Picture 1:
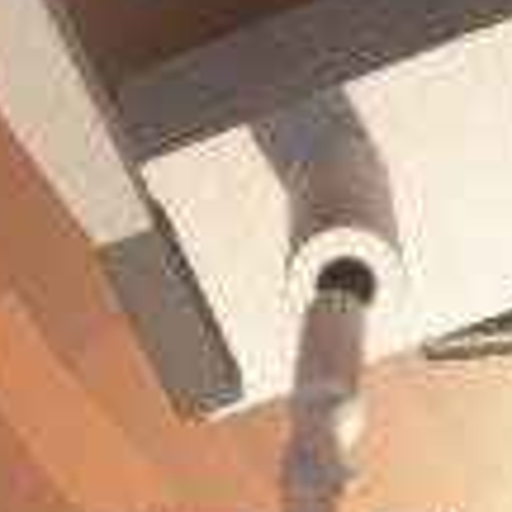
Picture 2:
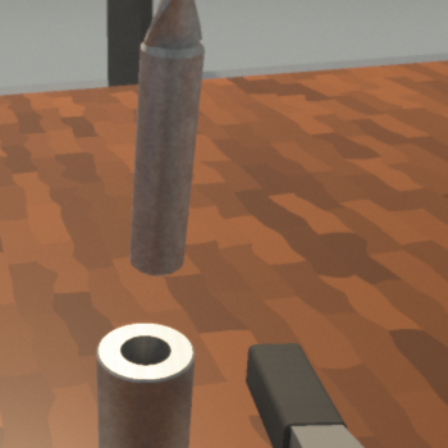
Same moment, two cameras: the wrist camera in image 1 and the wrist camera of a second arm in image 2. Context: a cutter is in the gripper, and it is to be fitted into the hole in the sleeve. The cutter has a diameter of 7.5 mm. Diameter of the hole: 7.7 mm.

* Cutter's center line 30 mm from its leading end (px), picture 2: (173, 42)
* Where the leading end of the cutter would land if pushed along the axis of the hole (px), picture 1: (332, 276)
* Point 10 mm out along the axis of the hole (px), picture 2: (146, 294)
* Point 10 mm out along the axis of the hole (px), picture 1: (347, 313)
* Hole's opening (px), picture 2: (145, 350)
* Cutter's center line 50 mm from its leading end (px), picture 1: (317, 505)
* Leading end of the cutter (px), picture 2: (156, 264)
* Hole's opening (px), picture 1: (346, 286)
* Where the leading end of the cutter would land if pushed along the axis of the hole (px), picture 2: (153, 356)
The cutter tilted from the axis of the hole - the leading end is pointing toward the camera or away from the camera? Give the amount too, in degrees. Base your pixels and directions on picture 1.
Away, 0.5°
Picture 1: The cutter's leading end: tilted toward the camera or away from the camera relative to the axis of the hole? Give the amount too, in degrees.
Away, 0.5°
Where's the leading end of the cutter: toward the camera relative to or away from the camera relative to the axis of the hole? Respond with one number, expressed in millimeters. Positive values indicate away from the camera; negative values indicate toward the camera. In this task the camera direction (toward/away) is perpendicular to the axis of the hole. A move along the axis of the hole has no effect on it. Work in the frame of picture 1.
-1.3
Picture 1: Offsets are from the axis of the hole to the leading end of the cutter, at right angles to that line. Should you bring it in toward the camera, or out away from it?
Out away from it
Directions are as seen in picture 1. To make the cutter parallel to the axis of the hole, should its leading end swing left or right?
Left
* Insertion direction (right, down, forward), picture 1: [-0.02, -0.45, 0.89]
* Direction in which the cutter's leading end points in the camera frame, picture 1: [0.02, -0.44, 0.90]
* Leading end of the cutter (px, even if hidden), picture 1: (334, 319)
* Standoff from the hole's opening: 15.9 mm
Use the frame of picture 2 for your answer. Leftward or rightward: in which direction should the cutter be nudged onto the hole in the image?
Leftward
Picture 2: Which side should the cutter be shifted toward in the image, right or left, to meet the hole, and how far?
Left, 1.2 mm
